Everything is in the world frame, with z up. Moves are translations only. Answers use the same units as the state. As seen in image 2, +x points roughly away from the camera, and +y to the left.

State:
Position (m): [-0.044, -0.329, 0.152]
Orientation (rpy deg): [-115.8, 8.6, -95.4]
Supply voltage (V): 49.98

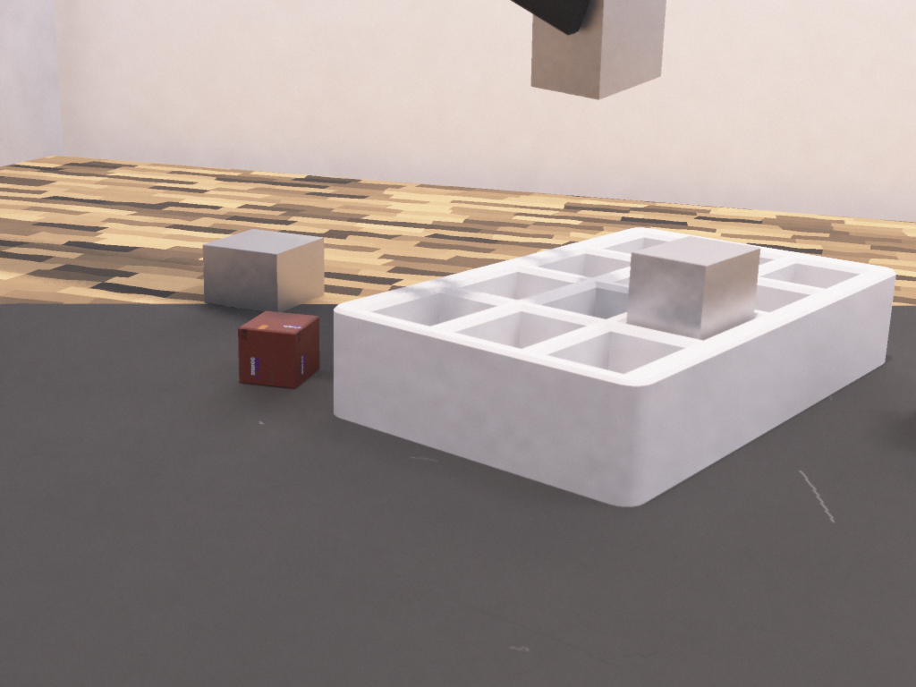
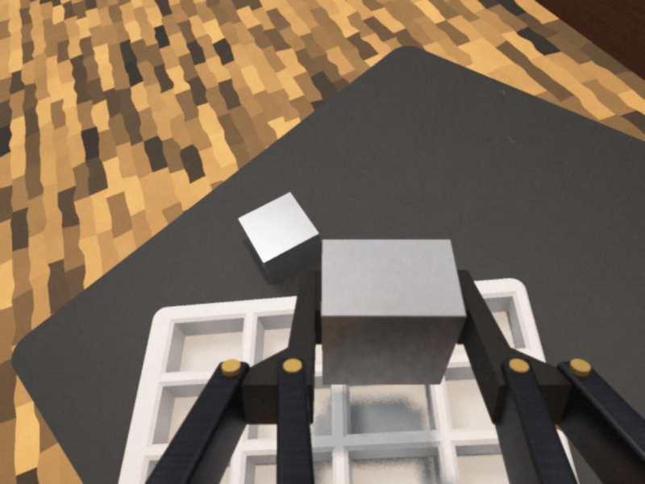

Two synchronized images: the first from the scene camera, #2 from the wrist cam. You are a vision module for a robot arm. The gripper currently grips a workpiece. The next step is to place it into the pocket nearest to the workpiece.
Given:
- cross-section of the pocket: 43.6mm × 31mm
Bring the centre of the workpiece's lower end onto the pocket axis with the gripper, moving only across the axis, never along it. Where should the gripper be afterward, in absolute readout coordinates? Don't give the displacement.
[-0.037, -0.330, 0.152]

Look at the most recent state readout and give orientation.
[-115.8, 8.6, -95.4]
